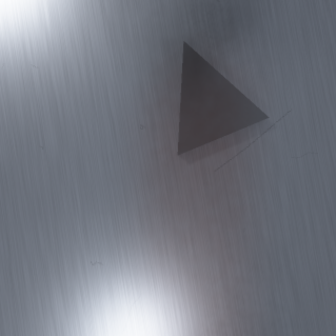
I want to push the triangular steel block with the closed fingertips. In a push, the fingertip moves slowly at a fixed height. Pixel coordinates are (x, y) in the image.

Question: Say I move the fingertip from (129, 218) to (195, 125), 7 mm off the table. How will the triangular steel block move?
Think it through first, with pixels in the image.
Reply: In the image, it goes mostly up.
The center of mass is at (209, 105).
The push's line passes through the center of mass.
Pushing up, through the center of mass, slides it with almost no turn.
Answer: It slides along with almost no turn.
